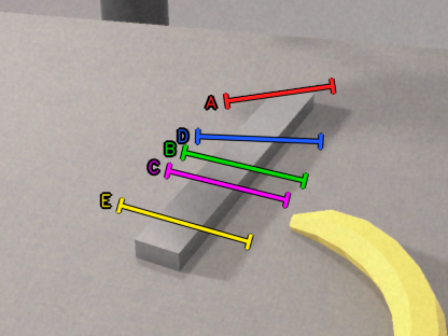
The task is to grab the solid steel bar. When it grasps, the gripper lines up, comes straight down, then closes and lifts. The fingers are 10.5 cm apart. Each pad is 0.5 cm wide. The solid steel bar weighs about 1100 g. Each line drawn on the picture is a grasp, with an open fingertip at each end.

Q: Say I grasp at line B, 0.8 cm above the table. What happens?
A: It's held firmly, and lifts cleanly.
